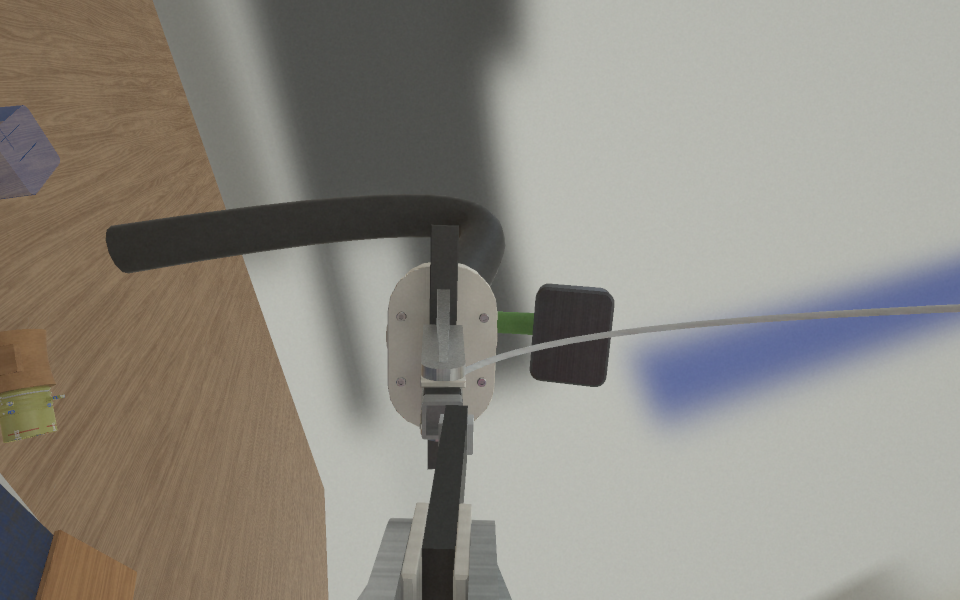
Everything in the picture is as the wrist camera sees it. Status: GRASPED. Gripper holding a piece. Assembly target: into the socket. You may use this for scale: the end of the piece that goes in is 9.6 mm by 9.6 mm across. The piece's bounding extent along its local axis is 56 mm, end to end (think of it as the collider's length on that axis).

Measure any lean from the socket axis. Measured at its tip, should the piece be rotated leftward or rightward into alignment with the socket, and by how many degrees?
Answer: Leftward, 6°
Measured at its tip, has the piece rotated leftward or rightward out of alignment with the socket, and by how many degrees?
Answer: Rightward, 6°
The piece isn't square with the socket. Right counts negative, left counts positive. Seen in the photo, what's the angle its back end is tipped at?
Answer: 6°
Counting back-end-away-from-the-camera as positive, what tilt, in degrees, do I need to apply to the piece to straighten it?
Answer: -5 degrees
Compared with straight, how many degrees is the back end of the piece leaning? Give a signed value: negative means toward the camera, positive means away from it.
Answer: +5°
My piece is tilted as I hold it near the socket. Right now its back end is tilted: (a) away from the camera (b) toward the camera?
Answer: a
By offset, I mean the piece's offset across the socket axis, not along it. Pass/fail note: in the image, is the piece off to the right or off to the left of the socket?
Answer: Off to the right
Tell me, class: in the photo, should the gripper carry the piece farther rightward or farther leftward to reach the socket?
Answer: It should carry it farther leftward.
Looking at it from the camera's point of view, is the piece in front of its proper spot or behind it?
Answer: front
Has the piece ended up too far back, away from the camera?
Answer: No
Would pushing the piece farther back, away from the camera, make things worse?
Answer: No
